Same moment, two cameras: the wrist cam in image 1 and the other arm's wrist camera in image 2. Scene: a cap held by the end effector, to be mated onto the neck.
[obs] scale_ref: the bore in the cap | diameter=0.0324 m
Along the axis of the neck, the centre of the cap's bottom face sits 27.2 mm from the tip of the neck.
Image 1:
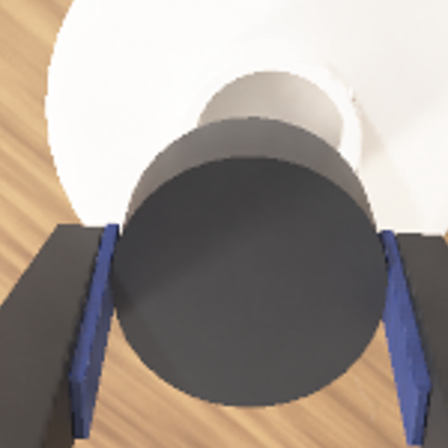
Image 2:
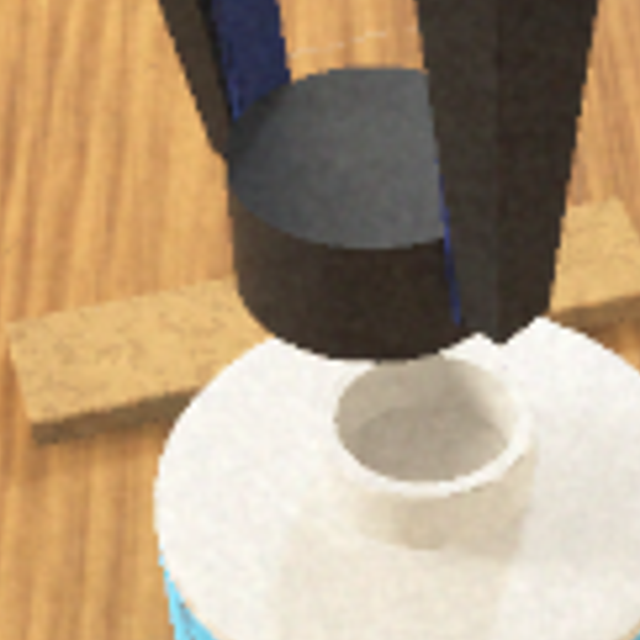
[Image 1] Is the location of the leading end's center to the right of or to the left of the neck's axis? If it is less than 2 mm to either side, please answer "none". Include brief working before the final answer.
Leading end at (249, 237), neck at (270, 145)
Gap along the axis ≈ 27.2 mm
Pushed straight on, it lands at (248, 173)
Its miss has a component of 23.1 px left
Scale that way ≈ 5.91 px/mm
Offset = 23.1 / 5.91 = 3.9 mm
Final answer: Left
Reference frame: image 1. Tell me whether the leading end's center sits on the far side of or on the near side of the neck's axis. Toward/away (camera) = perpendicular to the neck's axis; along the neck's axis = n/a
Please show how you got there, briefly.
Image 1: leading end at (249, 237), neck at (270, 145)
Image 2: leading end at (375, 269), neck at (425, 417)
Let g be the gap along the axis, d the offset away from image 1's camera, and s the offset to the right in image 1
s ≈ -3.9 mm
In image 1 it looks 13.1 mm out along the axis: 0.32 g + 0.95 d + 0.03 s = 13.1
In image 2 it looks 19.0 mm out along the axis: 0.72 g - 0.51 d - 0.47 s = 19.0
Solving: g = 27.2 mm, d = 4.7 mm
Final answer: Far side
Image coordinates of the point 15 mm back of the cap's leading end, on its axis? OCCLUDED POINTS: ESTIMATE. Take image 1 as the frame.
(249, 279)
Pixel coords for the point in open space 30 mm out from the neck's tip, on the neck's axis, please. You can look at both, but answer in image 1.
(275, 213)
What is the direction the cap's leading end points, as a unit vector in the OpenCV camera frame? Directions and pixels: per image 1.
[0.00, -0.41, 0.91]
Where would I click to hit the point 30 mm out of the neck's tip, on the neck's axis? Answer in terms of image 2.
(422, 247)
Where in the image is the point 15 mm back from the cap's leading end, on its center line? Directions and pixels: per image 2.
(373, 173)
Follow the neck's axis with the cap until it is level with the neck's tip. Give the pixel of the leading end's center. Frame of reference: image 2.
(382, 422)
